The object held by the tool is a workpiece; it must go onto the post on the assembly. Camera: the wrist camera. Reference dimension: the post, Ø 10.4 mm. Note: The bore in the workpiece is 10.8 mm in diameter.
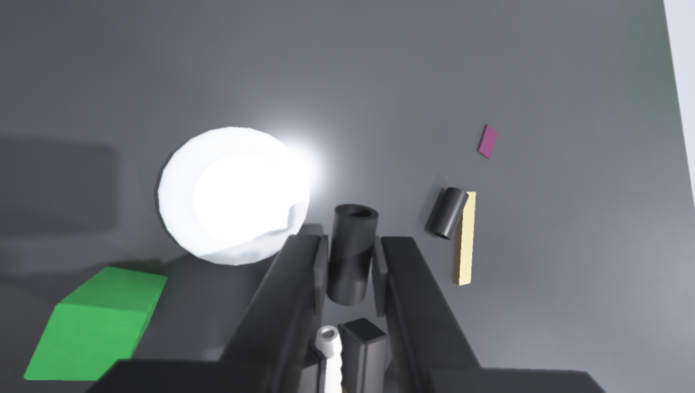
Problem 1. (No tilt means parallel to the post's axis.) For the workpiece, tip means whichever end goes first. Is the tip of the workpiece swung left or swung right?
It's swung left.
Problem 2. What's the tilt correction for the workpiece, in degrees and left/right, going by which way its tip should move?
6° right
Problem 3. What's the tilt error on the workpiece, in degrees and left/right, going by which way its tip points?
6° left
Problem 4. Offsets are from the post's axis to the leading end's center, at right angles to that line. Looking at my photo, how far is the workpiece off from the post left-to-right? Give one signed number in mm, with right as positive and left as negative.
+6.9 mm
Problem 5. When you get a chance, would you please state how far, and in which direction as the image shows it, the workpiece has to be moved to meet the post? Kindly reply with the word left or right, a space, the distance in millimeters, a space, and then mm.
left 6.9 mm
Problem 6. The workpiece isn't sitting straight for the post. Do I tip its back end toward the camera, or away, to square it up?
Away
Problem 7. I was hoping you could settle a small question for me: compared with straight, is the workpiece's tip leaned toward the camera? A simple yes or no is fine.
No
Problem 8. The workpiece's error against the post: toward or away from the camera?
Away
